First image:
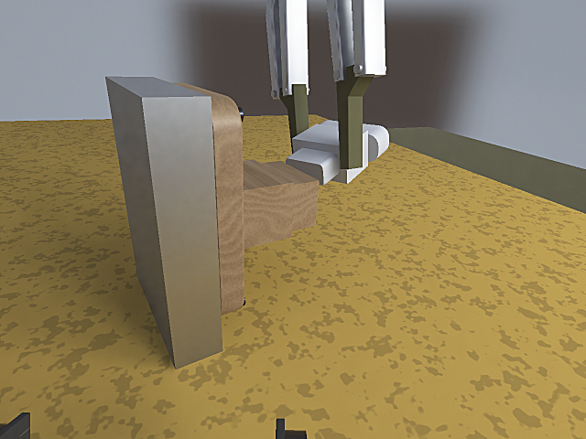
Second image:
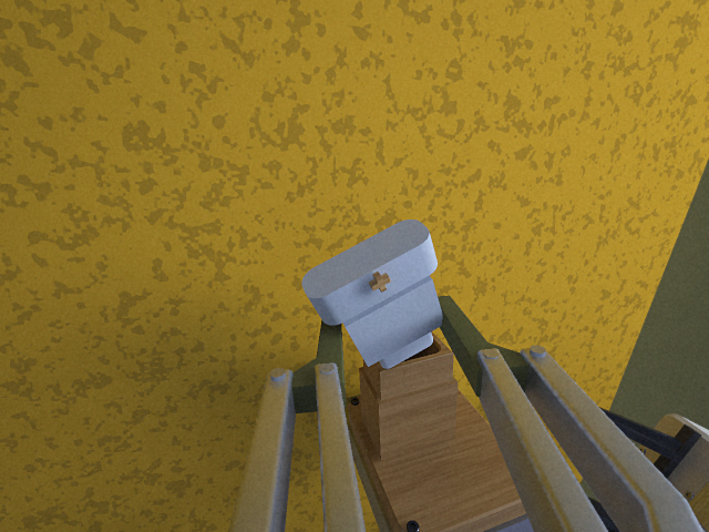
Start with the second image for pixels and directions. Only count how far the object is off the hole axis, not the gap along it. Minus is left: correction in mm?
1.2 mm
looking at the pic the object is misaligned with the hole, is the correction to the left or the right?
to the right
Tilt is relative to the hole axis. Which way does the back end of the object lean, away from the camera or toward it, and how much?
Toward the camera, 21 degrees.
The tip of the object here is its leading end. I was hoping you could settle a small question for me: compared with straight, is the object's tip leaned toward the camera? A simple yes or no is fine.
No
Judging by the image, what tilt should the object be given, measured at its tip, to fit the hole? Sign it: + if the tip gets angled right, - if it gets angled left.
-14°
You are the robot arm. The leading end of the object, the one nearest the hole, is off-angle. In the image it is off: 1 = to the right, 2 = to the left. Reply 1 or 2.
1
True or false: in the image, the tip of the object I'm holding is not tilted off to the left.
True
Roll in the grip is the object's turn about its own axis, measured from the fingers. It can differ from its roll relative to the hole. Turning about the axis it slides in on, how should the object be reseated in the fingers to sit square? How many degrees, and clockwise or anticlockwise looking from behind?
16 degrees clockwise
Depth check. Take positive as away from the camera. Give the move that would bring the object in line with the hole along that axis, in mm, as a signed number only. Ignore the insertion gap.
+10.2
